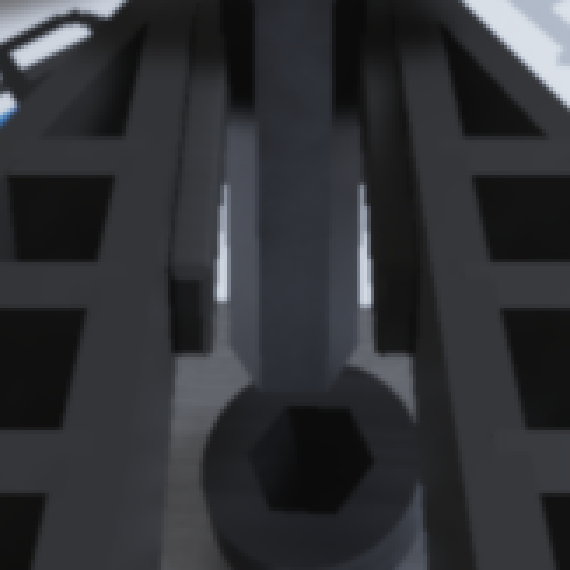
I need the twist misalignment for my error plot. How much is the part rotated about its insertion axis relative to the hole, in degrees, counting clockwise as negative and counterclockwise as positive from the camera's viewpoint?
8.8°

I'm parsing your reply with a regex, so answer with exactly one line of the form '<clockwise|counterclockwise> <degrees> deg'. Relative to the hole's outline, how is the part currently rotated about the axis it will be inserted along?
counterclockwise 8.8 deg

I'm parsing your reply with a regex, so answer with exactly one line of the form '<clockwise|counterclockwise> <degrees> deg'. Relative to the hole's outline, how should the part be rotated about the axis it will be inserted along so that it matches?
clockwise 8.8 deg

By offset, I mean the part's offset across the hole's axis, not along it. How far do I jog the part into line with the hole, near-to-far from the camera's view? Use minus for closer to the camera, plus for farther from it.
-3.0 mm

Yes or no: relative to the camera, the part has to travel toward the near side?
Yes

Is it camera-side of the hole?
No.

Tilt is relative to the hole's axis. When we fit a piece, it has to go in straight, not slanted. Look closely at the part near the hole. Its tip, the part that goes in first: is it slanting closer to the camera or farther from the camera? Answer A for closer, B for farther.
A

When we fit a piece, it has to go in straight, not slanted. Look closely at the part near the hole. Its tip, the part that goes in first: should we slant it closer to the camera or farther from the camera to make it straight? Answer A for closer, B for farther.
B

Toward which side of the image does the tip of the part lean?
Left
